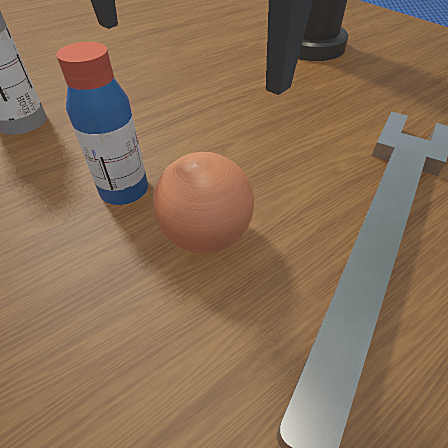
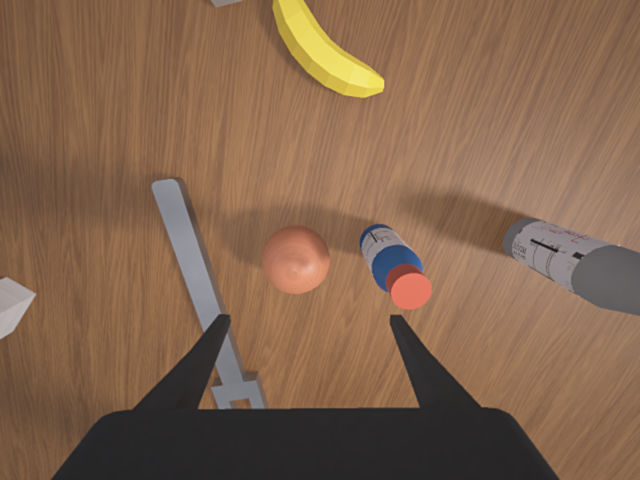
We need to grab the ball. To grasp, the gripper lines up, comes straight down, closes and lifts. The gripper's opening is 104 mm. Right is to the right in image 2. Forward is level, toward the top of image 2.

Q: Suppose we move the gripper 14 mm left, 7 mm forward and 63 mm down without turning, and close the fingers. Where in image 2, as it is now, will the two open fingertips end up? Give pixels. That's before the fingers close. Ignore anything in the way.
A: (233, 267) and (354, 268)

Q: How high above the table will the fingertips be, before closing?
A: 54 mm

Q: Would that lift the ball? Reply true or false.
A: false

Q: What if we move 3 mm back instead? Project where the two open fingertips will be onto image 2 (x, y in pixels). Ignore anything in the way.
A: (231, 321) and (389, 322)

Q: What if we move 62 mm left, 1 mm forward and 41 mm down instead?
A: (164, 287) and (297, 287)
